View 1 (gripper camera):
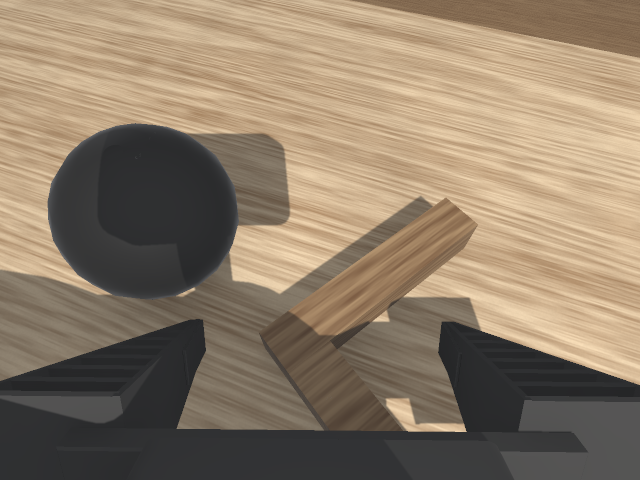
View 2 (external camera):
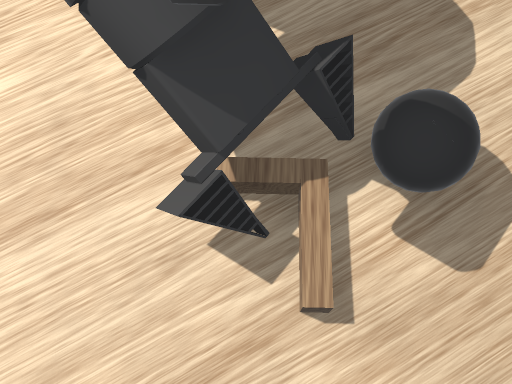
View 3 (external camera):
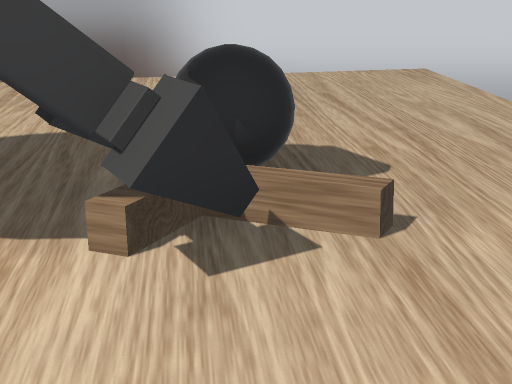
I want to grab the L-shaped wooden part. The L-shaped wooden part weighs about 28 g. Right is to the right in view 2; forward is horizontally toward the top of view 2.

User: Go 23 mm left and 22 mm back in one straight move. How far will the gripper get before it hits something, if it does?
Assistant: About 20 mm
